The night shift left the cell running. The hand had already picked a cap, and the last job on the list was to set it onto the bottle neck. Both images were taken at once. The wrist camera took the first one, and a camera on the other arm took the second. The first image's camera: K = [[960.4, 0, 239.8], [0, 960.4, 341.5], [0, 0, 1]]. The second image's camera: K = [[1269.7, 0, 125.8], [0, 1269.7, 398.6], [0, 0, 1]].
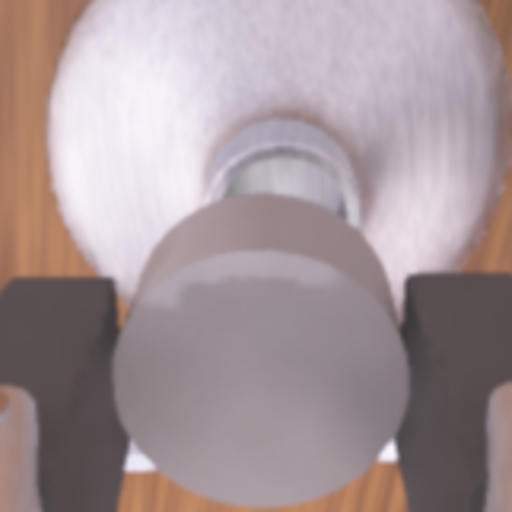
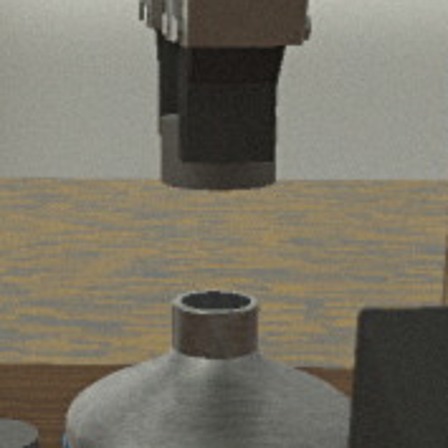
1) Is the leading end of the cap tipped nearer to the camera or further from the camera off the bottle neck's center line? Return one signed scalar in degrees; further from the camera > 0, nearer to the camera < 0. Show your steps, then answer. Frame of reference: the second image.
If it were straight, the cap would be seen about 80° from end-on
It's seen about 81° from end-on
Its back end leans 81 - 80 = 1° further from the camera, so its leading end points nearer to the camera
Final answer: -1

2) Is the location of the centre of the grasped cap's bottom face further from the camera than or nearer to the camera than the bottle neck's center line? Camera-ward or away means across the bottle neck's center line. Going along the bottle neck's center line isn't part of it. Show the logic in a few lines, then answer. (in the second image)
The second image: leading end at (217, 181), bottle neck at (215, 300)
The first image: leading end at (263, 315), bottle neck at (282, 221)
Let g be the gap along the axis, d the offset away from the second image's camera, and s the offset to the right in the second image
s ≈ -0.1 mm
In the second image it looks 26.3 mm out along the axis: 0.96 g + 0.27 d = 26.3
In the first image it looks -2.5 mm across the axis (right is positive): -0.97 d + 0.23 s = -2.5
Solving: g = 26.7 mm, d = 2.6 mm
Final answer: Further

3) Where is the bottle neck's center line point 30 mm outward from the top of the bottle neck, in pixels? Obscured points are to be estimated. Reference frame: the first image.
(290, 334)

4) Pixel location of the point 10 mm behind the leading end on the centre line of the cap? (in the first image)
(260, 364)

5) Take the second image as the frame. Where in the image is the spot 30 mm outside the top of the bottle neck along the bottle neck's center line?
(218, 168)

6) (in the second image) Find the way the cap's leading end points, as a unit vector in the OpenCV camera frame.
[0.01, 0.95, 0.31]

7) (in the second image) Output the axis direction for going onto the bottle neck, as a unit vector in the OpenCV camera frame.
[0.00, 0.94, 0.34]

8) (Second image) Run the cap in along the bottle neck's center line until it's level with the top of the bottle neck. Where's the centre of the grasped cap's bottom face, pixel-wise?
(215, 297)

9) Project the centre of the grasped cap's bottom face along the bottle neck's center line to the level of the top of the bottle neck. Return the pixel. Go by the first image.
(261, 218)

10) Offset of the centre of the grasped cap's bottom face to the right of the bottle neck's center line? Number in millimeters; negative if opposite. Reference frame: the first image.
-2.5

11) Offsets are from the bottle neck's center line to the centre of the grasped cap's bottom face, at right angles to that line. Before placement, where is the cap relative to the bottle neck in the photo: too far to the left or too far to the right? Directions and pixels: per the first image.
It's too far to the left.
